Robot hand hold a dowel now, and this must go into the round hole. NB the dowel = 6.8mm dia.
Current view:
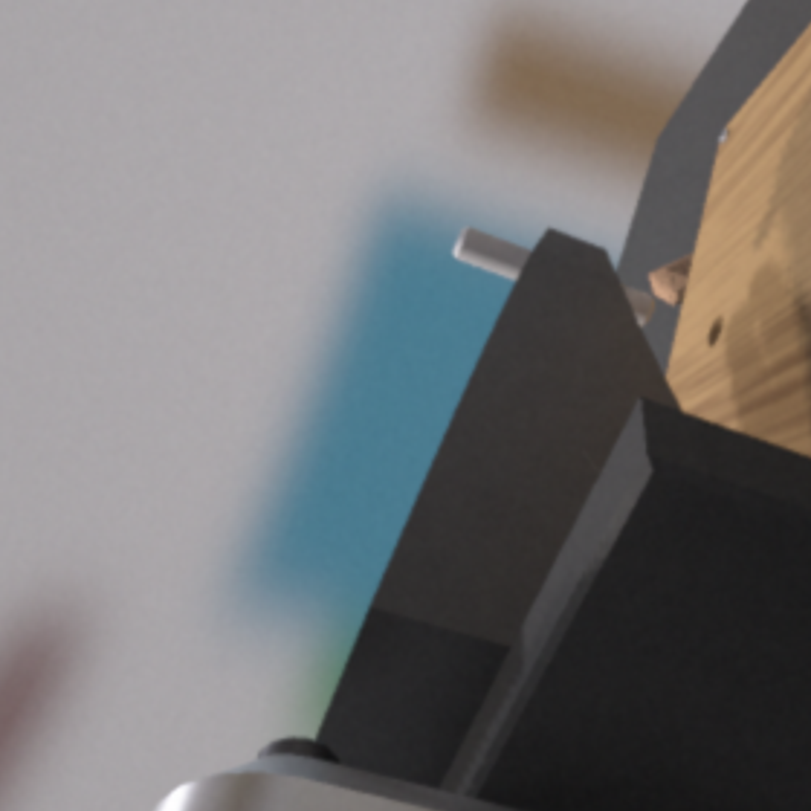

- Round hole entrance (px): (715, 330)
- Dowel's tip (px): (649, 312)
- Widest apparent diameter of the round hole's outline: 34 px
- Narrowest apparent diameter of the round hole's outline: 11 px
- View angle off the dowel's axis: 76°
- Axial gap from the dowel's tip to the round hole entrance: 16 mm
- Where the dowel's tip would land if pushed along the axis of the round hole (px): (717, 337)

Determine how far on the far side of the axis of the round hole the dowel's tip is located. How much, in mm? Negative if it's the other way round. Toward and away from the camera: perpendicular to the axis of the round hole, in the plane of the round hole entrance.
-3

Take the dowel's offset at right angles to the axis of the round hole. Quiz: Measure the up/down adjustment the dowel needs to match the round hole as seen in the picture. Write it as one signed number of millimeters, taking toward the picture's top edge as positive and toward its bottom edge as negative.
+1 mm

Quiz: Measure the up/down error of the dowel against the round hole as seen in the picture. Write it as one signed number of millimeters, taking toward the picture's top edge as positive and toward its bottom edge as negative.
-1 mm
